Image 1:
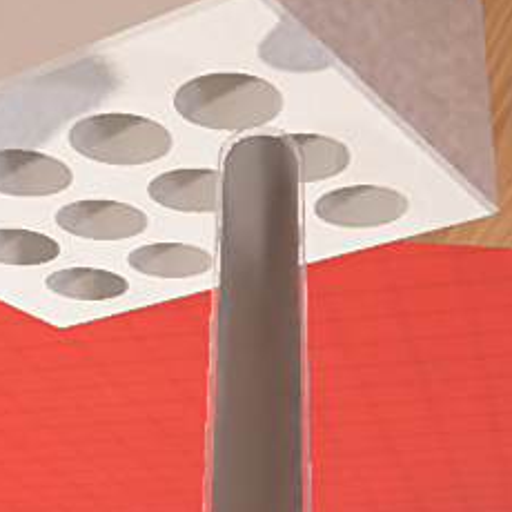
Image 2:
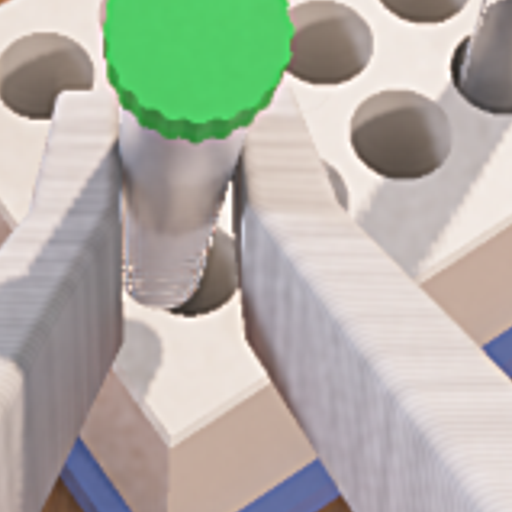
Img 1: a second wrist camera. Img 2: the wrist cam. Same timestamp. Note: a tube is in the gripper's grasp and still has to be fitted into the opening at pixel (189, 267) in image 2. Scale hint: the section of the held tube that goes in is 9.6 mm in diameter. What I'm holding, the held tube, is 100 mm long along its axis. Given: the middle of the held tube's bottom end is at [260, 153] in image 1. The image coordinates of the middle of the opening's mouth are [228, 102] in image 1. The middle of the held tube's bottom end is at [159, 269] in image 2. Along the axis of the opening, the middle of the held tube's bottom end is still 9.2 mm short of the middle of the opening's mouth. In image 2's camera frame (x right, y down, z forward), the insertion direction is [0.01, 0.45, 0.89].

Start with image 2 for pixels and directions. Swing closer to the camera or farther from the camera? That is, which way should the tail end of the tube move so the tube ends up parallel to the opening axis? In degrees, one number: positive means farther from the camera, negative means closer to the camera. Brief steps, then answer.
If it were straight, the tube would be seen about 25° from end-on
It's seen about 9° from end-on
Its tail end leans 25 - 9 = 16° closer to the camera, so its leading end points farther from the camera
Answer: 16
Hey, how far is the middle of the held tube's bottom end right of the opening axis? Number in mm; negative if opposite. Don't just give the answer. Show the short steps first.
Leading end at [159, 269], opening at [189, 267]
Gap along the axis ≈ 9.2 mm
Pushed straight in, it lands at [159, 301]
Its miss has a component of 29.1 px left
Scale that way ≈ 8.36 px/mm
Offset = 29.1 / 8.36 = 3.5 mm
Answer: -3.5
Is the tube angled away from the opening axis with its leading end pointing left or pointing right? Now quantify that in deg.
Left, 2°
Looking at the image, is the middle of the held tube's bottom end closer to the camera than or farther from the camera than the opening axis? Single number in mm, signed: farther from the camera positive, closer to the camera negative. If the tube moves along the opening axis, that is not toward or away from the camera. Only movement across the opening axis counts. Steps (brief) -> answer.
Image 2: leading end at [159, 269], opening at [189, 267]
Image 1: leading end at [260, 153], opening at [228, 102]
Let g be the gap along the axis, d the offset away from image 2's camera, and s the offset to the right in image 2
s ≈ -3.5 mm
In image 2 it looks -0.4 mm out along the axis: 0.42 g + 0.91 d + 0.02 s = -0.4
In image 1 it looks 5.5 mm out along the axis: 0.85 g + 0.52 d - 0.02 s = 5.5
Solving: g = 9.2 mm, d = -4.6 mm
Answer: -4.6
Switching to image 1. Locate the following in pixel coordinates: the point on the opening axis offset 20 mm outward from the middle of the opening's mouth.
[226, 258]
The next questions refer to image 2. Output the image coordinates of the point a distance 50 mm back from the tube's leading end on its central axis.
[173, 184]
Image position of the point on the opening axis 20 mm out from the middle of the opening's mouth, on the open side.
[193, 191]
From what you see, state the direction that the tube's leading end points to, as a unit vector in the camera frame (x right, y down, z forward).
[-0.01, 0.19, 0.98]
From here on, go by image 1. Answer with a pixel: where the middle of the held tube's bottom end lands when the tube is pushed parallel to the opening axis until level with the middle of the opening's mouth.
[260, 82]
